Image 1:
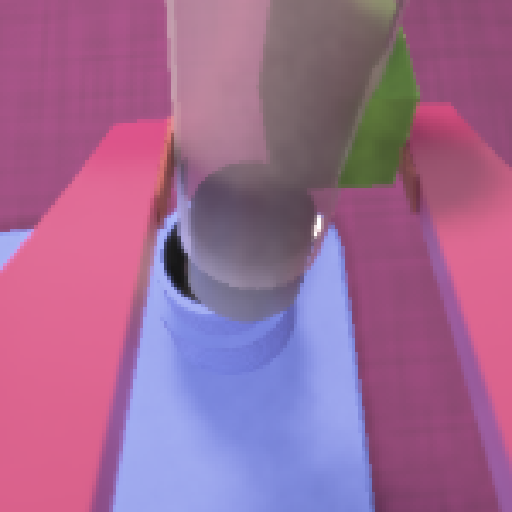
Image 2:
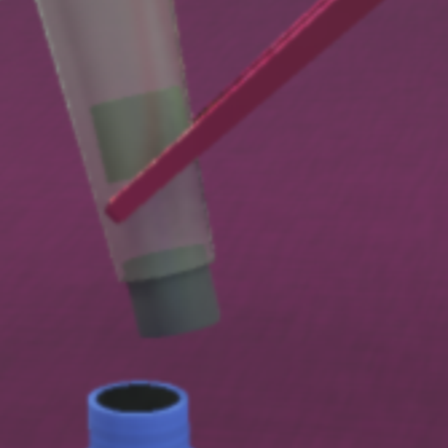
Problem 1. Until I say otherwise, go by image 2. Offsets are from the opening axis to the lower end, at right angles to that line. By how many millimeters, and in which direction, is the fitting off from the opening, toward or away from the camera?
2.8 mm away from the camera
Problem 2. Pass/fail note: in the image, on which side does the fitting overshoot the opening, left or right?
Right
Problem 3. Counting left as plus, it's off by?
-8.1 mm
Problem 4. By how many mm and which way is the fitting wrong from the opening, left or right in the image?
8.1 mm right
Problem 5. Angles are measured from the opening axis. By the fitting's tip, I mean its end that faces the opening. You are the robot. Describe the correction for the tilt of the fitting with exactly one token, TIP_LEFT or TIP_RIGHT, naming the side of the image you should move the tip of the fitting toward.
TIP_LEFT
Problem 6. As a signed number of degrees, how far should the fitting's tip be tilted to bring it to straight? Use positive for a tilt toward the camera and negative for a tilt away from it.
-11°
